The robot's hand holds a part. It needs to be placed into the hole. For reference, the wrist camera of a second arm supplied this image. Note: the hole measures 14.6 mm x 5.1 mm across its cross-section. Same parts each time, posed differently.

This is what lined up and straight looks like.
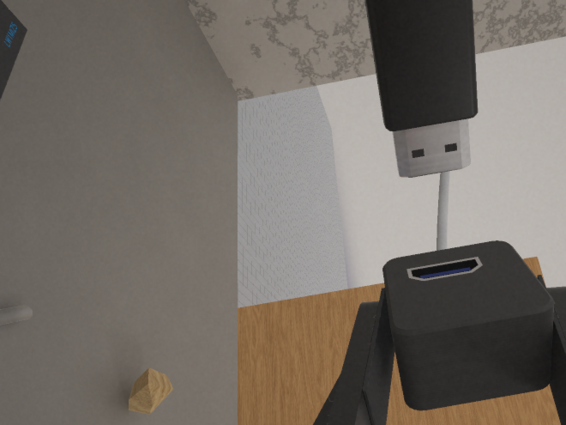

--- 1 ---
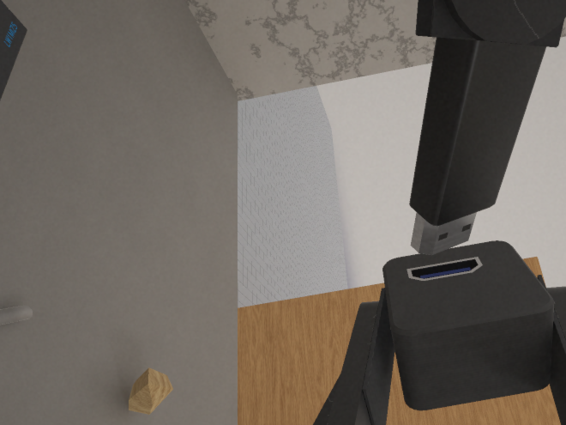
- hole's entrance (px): (445, 269)

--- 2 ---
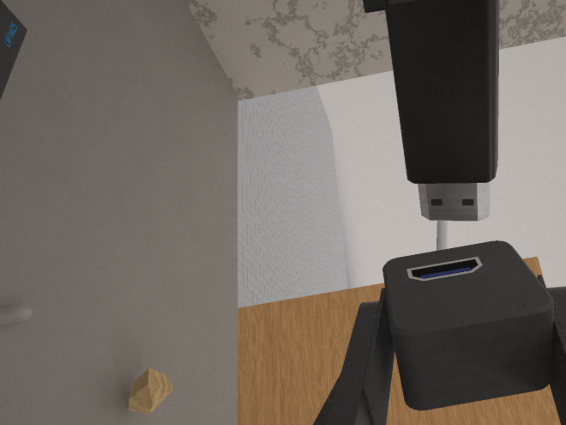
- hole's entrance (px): (445, 269)

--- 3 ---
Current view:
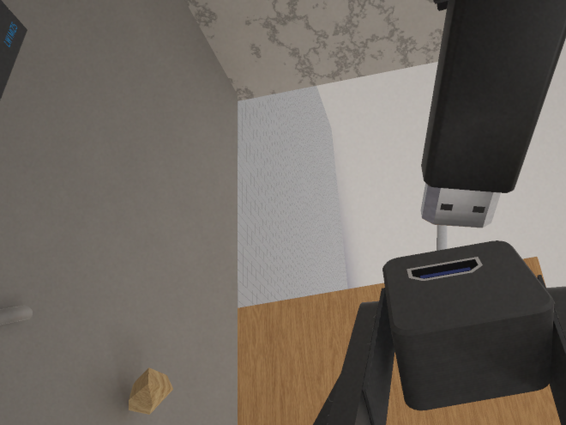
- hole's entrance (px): (445, 269)

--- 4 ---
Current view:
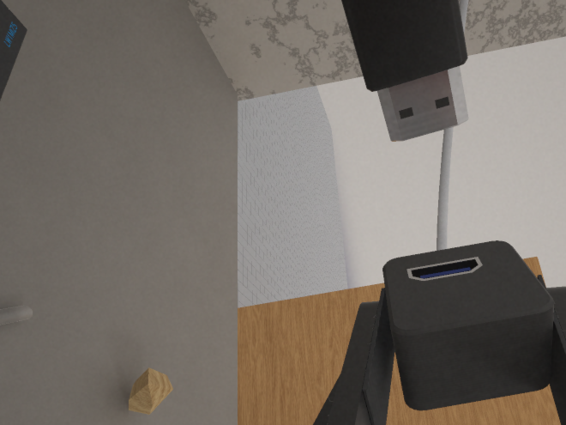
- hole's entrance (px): (445, 269)

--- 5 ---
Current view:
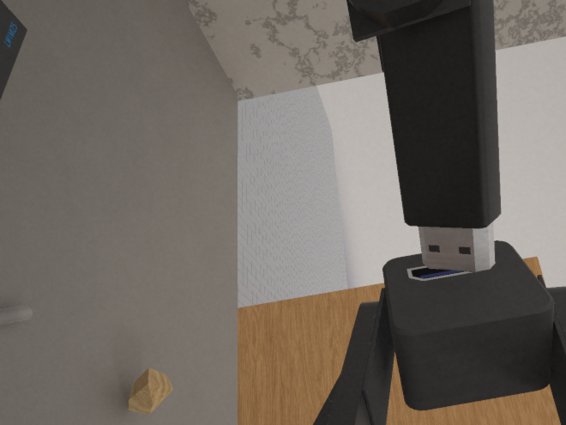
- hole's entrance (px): (445, 269)

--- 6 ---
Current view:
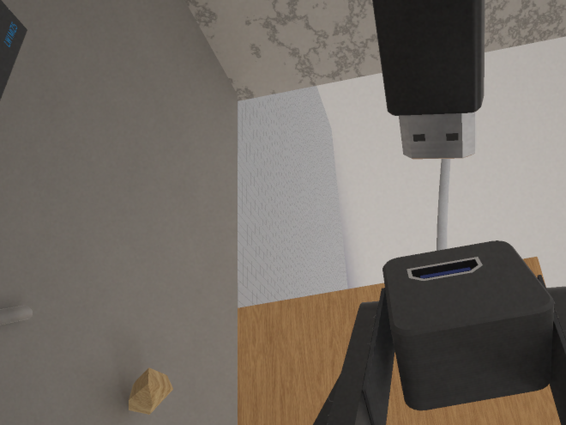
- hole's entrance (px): (445, 269)

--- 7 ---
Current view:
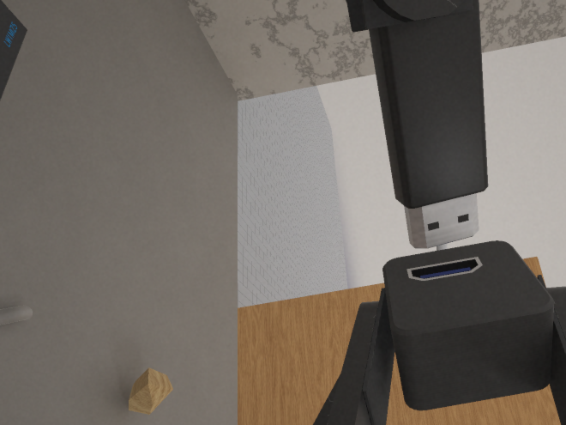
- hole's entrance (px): (445, 269)
